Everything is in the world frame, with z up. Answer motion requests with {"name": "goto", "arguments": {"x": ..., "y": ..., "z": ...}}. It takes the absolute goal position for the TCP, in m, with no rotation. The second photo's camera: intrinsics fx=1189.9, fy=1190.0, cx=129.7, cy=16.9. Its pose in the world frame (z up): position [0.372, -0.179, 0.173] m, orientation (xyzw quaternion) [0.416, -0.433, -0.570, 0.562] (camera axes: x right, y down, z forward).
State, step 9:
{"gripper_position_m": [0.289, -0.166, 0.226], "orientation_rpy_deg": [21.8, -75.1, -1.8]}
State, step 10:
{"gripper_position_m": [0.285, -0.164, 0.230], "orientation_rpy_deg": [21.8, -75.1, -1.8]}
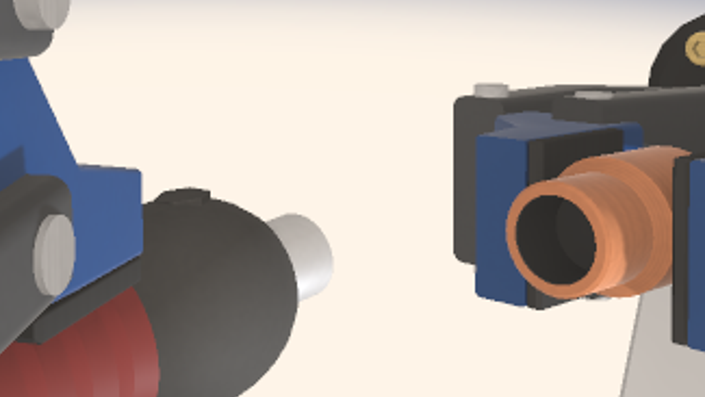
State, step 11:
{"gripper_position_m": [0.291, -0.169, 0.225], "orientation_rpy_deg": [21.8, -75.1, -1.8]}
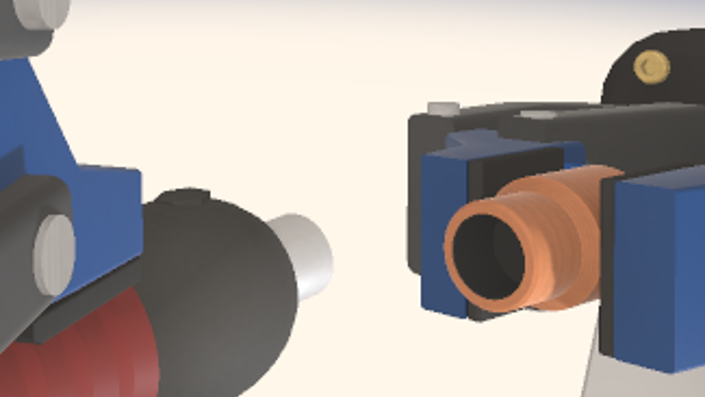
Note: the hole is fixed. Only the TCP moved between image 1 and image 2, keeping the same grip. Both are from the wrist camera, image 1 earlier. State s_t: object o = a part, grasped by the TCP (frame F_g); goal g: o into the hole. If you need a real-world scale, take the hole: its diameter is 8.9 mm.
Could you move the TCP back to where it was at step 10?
{"name": "goto", "arguments": {"x": 0.285, "y": -0.164, "z": 0.230}}

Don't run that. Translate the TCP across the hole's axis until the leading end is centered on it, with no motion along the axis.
{"name": "goto", "arguments": {"x": 0.293, "y": -0.170, "z": 0.229}}
